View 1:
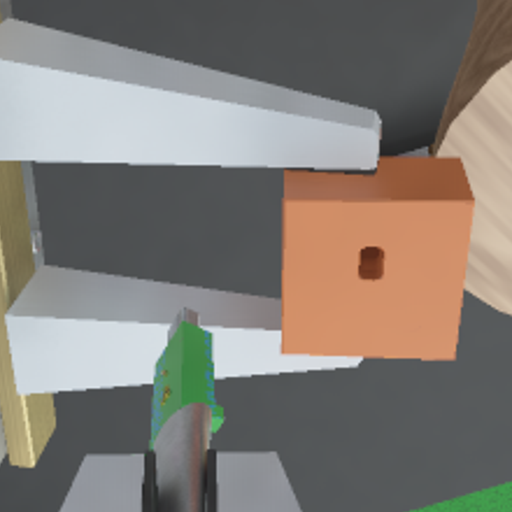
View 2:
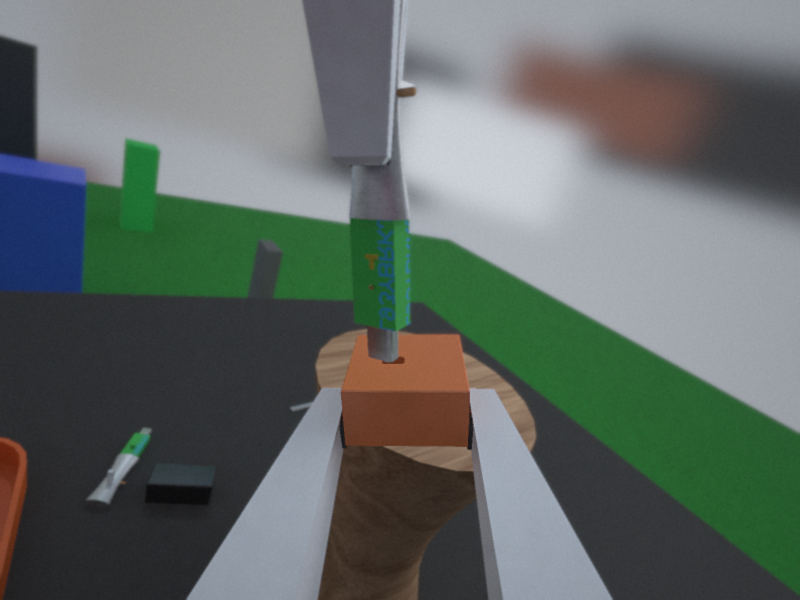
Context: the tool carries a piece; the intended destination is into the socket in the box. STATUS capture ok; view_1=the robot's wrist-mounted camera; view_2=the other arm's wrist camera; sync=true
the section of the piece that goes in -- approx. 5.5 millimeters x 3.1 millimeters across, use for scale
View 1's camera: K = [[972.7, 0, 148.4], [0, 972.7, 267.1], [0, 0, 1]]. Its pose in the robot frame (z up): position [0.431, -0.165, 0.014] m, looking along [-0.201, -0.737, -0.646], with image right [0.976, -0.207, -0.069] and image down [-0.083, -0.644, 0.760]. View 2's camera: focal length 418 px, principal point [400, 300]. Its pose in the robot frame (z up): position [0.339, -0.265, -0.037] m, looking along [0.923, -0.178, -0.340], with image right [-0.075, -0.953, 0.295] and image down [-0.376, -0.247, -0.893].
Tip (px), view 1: [183, 322]
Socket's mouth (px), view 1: [371, 264]
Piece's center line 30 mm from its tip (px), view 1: [181, 461]
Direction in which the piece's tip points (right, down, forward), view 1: [0.04, -0.52, 0.85]
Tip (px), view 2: [383, 356]
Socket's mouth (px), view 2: [392, 360]
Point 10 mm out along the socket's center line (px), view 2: [391, 325]
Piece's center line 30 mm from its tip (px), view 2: [378, 187]
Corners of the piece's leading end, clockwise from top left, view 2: [366, 356], [376, 350], [400, 356], [391, 363]
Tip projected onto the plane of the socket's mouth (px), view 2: [386, 432]
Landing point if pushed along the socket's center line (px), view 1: [194, 263]
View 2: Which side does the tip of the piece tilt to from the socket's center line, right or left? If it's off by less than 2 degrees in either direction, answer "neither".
neither
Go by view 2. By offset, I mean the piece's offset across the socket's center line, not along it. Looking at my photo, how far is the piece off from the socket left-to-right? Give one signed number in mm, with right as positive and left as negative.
-2 mm
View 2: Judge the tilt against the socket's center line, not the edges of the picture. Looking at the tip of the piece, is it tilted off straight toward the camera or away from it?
Toward
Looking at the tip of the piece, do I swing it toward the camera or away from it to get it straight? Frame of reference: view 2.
Away
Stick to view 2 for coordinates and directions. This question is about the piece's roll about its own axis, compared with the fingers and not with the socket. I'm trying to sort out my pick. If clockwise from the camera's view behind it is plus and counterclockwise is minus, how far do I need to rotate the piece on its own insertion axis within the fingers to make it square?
-30°
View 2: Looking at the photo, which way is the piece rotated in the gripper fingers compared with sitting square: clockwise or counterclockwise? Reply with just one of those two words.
clockwise
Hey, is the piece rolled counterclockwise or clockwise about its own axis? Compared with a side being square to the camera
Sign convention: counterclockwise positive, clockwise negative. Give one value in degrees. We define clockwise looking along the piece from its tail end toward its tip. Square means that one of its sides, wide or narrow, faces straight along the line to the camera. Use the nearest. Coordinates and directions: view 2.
-35
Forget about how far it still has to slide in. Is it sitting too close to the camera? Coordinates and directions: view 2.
Yes
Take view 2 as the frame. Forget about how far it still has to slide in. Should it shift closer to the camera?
No
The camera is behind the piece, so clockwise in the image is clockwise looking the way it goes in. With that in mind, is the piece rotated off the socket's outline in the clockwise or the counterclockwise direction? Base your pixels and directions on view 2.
It's rotated off in the clockwise direction.
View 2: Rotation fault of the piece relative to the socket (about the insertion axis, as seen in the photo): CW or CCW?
CW
